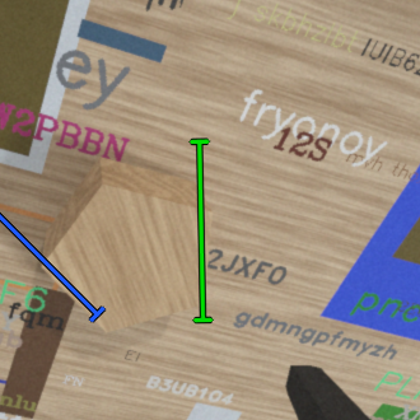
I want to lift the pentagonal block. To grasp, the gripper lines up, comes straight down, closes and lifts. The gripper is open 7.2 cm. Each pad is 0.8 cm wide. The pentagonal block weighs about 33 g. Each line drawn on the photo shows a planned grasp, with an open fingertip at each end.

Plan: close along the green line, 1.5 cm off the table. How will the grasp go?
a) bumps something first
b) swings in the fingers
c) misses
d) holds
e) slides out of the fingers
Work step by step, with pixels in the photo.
Open fingertips: [199, 141] and [203, 320]
Way in: clear.
The fingers overlap it by 1.0 cm from their tips.
Width at the pads: 3.8 cm
Once gripped, the pads press on it about 20° from head-on.
Weight: about 33 g
Center of mass: [129, 244], 2.4 cm horizontally from the middle of where it's gripped
The pads can hold that.
Answer: d
